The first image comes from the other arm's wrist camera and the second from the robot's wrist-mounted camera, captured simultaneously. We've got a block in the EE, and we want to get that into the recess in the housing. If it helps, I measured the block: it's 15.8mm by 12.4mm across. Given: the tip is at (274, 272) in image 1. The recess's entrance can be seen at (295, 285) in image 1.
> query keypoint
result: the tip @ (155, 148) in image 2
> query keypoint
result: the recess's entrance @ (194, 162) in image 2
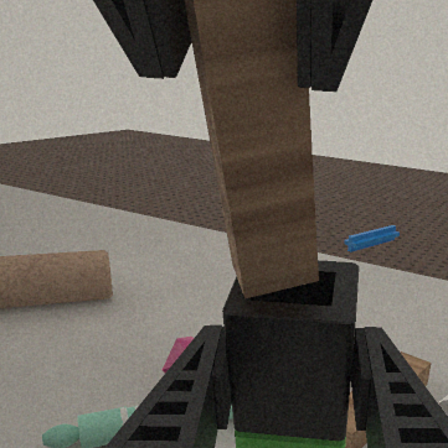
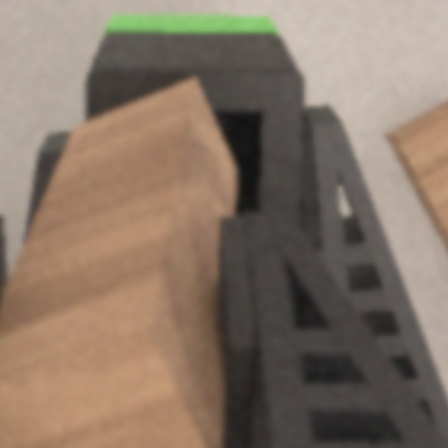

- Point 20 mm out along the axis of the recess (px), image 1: (295, 197)
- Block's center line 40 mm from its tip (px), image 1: (251, 79)
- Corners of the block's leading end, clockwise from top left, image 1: (232, 265), (301, 249), (318, 281), (245, 299)
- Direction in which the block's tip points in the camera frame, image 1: [0.05, 0.75, 0.66]
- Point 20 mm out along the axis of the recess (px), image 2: (196, 204)
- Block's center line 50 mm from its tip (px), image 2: (113, 327)
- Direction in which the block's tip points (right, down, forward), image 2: [0.07, -0.34, 0.94]
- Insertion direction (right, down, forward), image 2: [0.01, -0.24, 0.97]
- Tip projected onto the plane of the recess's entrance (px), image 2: (155, 145)
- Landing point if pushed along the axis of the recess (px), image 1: (274, 278)

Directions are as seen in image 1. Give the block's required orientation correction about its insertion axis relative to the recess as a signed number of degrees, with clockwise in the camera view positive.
24°

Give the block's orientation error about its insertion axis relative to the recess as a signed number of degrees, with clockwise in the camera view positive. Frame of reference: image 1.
-24°

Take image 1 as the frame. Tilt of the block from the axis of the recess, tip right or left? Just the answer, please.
Right

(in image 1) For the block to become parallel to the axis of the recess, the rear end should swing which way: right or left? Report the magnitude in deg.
Right, 4°

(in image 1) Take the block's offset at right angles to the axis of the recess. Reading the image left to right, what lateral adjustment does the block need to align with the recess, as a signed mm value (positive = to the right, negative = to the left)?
+4.3 mm

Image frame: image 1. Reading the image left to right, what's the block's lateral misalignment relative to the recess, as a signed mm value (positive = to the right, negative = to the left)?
-4.3 mm

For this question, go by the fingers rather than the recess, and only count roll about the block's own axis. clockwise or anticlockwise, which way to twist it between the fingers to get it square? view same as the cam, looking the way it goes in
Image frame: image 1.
clockwise

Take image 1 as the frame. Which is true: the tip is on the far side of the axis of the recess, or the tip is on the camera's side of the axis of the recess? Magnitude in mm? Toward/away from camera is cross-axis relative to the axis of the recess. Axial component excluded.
Far side, 2.8 mm

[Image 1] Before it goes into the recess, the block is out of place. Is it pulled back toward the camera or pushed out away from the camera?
Pushed out

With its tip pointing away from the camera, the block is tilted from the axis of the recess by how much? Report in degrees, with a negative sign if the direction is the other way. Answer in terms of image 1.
5

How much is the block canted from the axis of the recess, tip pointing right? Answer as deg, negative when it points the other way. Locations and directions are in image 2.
3

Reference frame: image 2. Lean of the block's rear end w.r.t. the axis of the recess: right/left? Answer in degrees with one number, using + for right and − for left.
-3
